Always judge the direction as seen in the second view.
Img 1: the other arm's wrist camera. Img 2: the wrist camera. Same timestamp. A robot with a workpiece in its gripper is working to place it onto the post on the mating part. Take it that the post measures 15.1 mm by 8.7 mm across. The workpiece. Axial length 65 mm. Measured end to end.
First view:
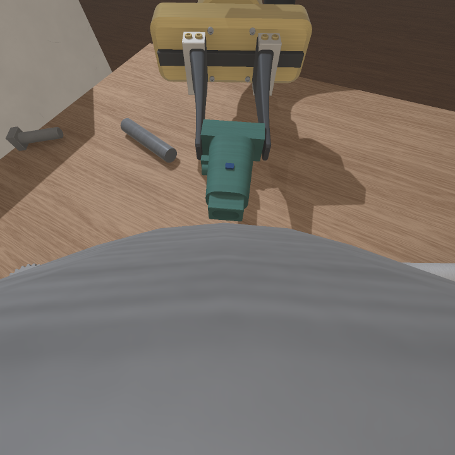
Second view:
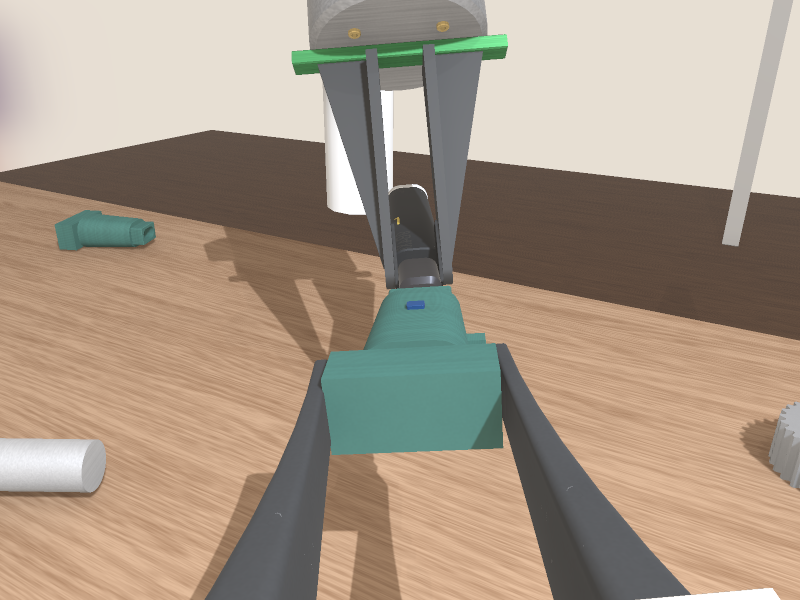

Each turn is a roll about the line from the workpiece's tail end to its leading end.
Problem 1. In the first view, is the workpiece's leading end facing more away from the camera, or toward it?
toward
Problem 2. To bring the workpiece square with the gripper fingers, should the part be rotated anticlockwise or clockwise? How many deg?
0°
